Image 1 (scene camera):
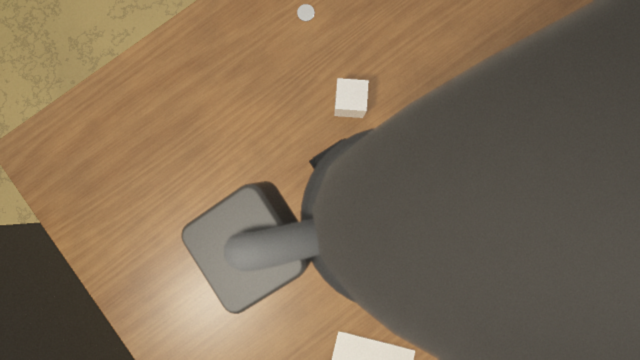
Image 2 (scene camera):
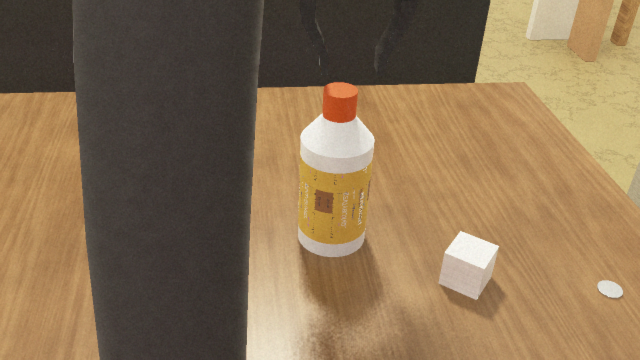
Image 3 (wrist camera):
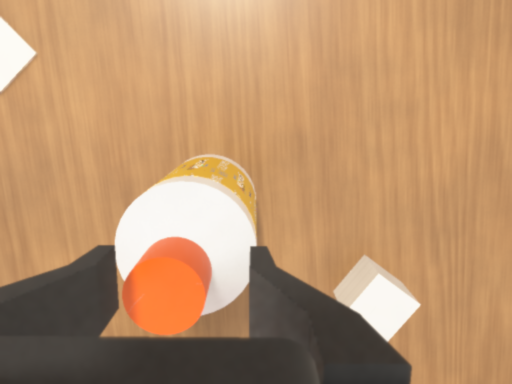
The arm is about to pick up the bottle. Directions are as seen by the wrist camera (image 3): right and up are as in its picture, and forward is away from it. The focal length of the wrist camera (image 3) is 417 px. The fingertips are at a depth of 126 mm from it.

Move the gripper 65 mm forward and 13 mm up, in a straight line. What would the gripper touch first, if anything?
The bottle

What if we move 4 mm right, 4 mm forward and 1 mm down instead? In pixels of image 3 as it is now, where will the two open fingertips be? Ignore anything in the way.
(133, 278) and (261, 279)

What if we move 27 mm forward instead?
(141, 262) and (250, 262)

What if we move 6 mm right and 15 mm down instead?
(137, 326) and (269, 327)
